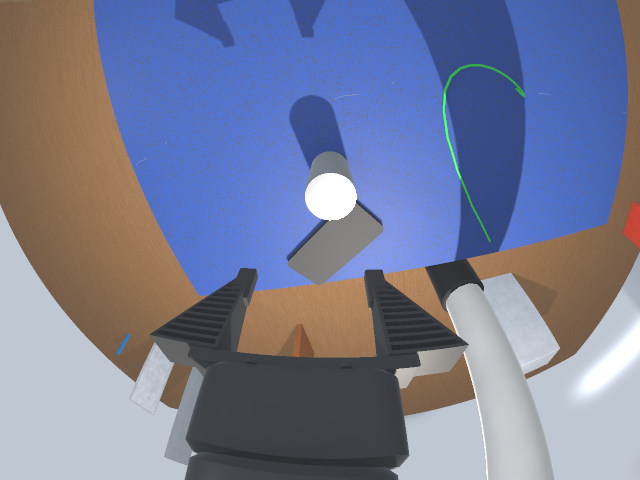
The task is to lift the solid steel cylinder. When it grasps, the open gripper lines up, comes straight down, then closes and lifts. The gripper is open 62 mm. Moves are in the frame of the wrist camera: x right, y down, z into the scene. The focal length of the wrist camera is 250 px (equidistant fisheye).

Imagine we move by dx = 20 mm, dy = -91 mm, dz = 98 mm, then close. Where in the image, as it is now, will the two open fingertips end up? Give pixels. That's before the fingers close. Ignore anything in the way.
[302, 168] and [365, 168]

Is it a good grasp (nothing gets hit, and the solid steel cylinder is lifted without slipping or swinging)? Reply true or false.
false

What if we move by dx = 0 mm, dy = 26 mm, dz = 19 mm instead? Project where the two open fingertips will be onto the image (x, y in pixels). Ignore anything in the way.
[265, 307] and [358, 308]

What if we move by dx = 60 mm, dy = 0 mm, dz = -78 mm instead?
[404, 310] and [551, 293]

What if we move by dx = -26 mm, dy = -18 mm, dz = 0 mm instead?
[216, 241] and [318, 242]

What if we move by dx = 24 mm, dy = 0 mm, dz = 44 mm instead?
[303, 265] and [385, 265]
